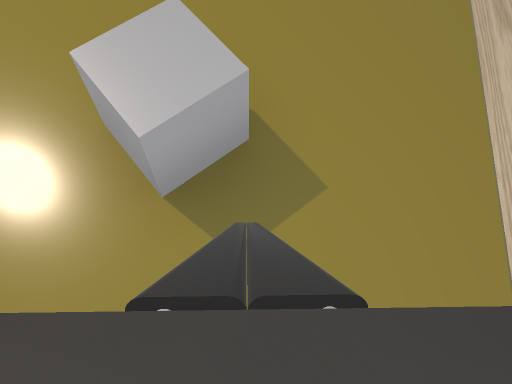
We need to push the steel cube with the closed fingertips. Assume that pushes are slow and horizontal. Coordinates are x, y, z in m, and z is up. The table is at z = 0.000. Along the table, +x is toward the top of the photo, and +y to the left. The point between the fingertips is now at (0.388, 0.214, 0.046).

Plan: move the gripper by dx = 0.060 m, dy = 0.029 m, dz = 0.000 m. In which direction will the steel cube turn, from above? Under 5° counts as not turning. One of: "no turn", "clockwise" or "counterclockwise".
no turn

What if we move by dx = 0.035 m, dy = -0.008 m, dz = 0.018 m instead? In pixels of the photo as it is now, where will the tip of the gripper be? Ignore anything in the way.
(272, 116)

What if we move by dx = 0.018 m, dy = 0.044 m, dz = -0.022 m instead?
(137, 207)

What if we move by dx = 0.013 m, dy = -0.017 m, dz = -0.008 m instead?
(292, 205)
